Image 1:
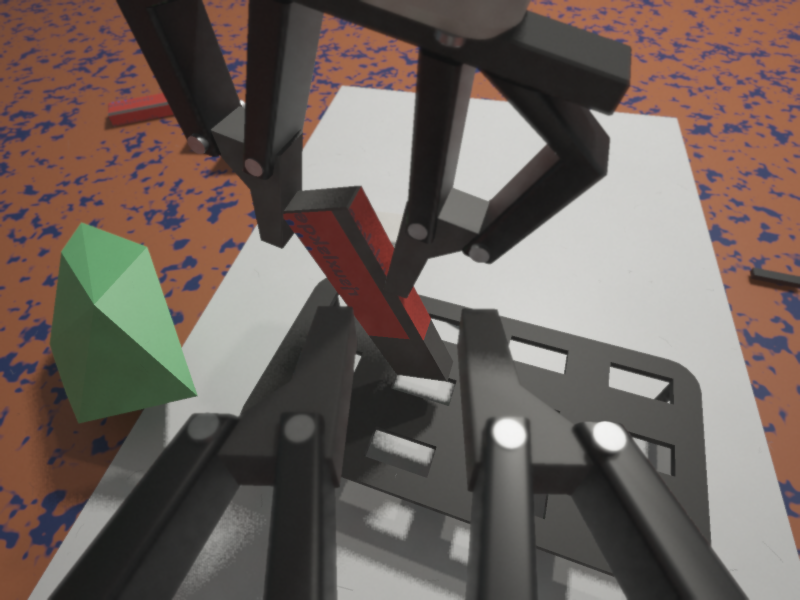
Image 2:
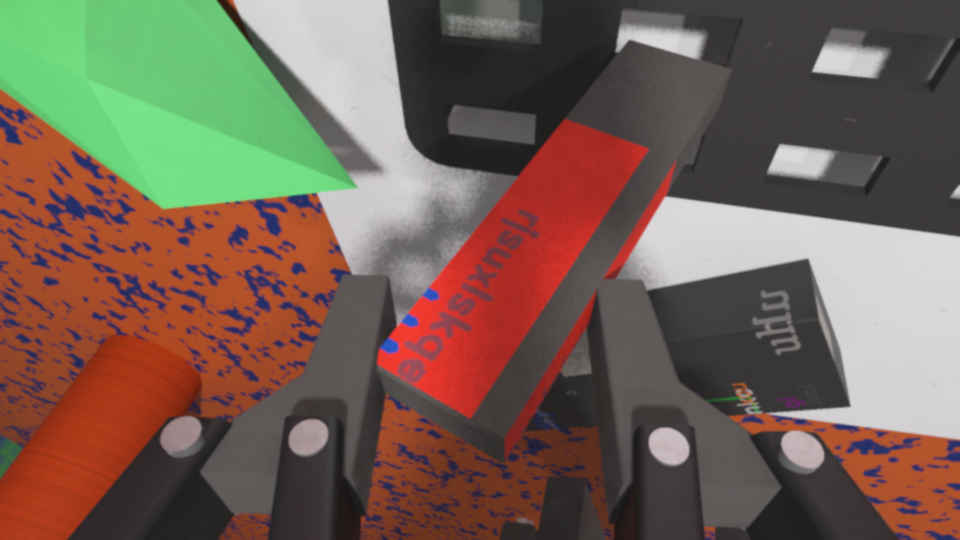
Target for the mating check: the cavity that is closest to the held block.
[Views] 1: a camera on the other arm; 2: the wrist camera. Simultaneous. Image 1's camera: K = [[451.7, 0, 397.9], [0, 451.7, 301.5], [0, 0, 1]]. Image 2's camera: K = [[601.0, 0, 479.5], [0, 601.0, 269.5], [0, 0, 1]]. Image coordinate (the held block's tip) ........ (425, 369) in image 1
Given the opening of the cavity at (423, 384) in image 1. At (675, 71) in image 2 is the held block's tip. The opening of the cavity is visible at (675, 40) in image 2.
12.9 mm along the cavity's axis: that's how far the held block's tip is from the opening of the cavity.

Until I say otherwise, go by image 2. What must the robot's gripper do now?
Swing the held block's tail end 20 degrees right, pivoting on its tip. Then guide it straight in.
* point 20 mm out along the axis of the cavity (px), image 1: (425, 359)
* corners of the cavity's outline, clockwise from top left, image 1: (400, 363), (456, 380), (448, 406), (390, 388)
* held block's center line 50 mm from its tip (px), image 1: (377, 291)
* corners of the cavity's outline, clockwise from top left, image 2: (622, 8), (743, 18), (726, 71), (614, 60)
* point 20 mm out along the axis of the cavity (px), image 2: (673, 90)
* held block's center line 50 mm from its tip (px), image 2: (565, 228)
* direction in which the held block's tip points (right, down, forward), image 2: [0.53, -0.70, 0.48]
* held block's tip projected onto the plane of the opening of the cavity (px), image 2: (676, 40)
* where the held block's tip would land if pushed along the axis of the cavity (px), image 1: (424, 384)

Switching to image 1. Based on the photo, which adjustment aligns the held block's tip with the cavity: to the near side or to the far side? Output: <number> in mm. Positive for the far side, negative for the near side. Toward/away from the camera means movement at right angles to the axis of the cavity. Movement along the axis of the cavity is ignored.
0.0

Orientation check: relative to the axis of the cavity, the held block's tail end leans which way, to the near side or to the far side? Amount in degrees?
0 degrees
